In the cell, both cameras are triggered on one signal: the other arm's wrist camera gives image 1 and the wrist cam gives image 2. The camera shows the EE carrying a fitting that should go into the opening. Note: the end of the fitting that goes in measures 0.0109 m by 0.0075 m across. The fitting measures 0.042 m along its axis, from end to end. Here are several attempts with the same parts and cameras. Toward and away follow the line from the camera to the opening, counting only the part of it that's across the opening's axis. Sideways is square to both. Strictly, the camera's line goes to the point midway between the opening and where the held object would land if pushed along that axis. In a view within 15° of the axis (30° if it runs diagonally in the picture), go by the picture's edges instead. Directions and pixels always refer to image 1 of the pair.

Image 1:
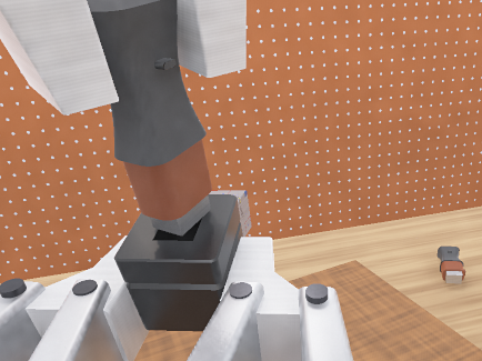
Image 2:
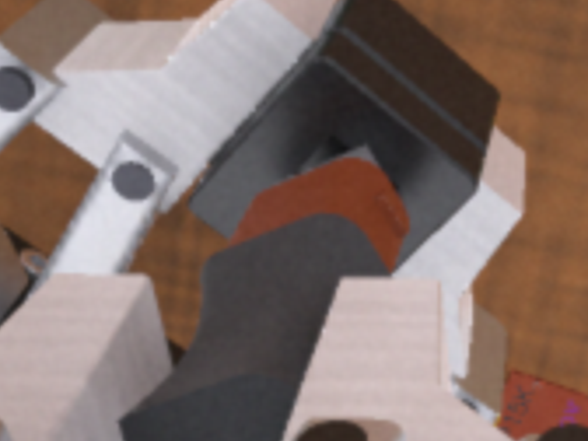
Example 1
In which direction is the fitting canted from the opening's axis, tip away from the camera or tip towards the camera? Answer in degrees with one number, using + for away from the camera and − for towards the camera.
0

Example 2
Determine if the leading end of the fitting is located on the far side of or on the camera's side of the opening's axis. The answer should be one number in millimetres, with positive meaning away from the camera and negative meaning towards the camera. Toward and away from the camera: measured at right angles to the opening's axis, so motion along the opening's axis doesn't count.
1.2

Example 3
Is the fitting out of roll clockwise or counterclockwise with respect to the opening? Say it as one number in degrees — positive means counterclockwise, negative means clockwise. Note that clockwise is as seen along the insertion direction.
-22

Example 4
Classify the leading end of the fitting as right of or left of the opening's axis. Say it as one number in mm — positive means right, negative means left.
0.8

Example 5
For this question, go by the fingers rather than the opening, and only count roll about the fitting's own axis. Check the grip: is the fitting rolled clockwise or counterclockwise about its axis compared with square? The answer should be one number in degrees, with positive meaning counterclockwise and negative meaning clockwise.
24

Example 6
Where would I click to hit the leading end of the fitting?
[183, 219]

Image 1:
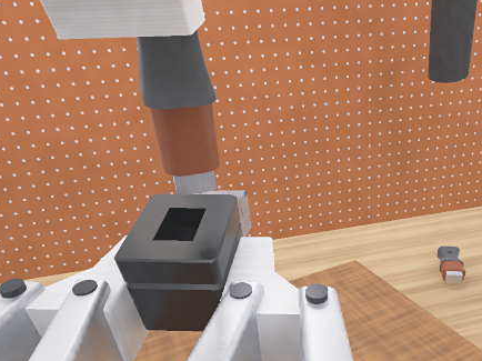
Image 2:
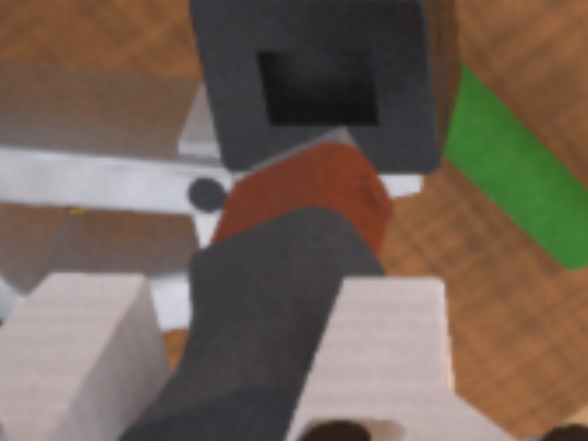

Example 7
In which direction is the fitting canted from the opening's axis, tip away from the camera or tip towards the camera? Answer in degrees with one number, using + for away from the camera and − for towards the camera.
-1

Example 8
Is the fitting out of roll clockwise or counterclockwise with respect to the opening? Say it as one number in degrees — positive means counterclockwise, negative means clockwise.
24

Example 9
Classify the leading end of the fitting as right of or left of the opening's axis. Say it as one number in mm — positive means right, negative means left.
4.6

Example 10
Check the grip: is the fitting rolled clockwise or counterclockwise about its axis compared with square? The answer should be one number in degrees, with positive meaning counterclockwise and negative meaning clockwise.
24

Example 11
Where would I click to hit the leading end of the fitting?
[192, 181]
